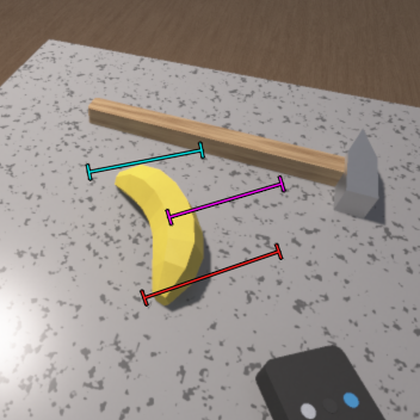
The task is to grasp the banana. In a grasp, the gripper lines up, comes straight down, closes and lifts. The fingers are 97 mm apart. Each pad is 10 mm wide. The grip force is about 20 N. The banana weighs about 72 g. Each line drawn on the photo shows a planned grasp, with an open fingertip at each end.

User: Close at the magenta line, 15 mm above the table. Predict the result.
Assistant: A finger hits the banana on the way in.
